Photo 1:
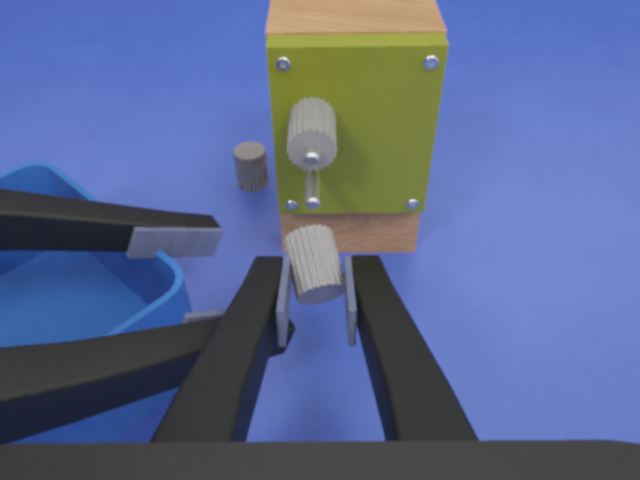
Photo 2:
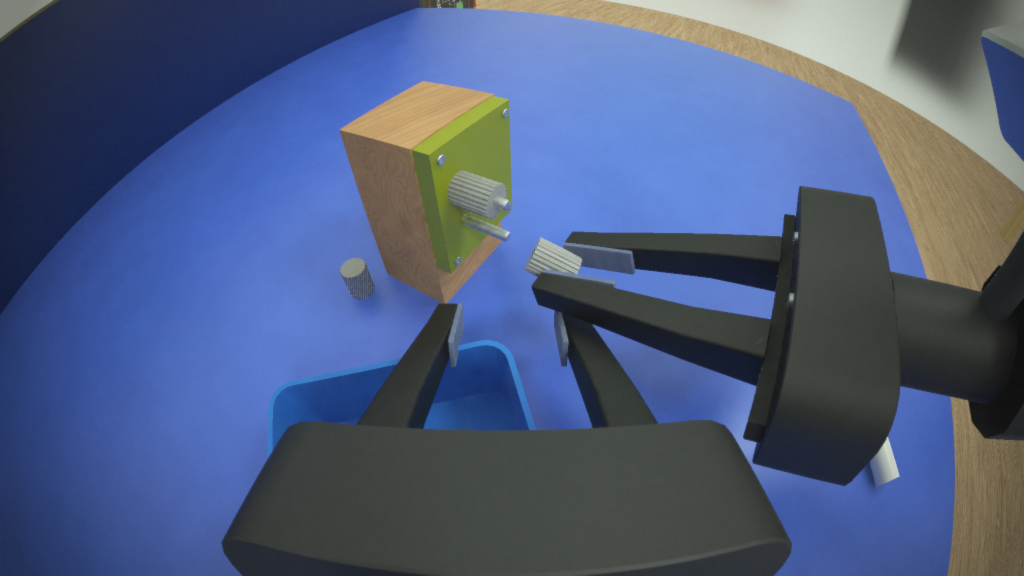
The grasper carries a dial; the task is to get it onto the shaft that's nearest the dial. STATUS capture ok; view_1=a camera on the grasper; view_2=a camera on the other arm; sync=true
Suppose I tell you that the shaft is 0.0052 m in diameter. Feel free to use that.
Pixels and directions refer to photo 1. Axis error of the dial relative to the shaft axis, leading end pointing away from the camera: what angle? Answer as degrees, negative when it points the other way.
-20
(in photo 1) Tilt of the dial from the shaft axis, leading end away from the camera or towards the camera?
towards
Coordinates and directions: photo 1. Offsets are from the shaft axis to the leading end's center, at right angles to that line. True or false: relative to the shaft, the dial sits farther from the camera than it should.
True
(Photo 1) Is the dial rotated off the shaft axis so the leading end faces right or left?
left
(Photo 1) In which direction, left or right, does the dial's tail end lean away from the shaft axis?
right
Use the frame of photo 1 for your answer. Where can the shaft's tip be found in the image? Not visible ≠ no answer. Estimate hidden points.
(312, 205)
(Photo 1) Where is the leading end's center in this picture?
(307, 237)
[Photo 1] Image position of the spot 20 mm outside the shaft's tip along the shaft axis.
(312, 244)
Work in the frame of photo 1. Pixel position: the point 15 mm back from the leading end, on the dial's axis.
(317, 276)
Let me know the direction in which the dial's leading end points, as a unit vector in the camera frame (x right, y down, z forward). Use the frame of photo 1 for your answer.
[-0.22, -0.88, 0.43]
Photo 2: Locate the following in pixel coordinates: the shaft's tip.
(508, 237)
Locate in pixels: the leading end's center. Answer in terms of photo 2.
(532, 253)
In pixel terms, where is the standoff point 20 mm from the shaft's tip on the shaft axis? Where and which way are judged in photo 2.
(545, 252)
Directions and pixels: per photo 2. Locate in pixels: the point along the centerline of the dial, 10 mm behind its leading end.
(551, 263)
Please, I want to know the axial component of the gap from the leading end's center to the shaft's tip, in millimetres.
14.0
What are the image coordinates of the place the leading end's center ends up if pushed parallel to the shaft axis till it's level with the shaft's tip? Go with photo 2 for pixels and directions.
(506, 242)
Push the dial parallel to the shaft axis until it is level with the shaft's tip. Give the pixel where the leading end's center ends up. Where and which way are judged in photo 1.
(308, 210)
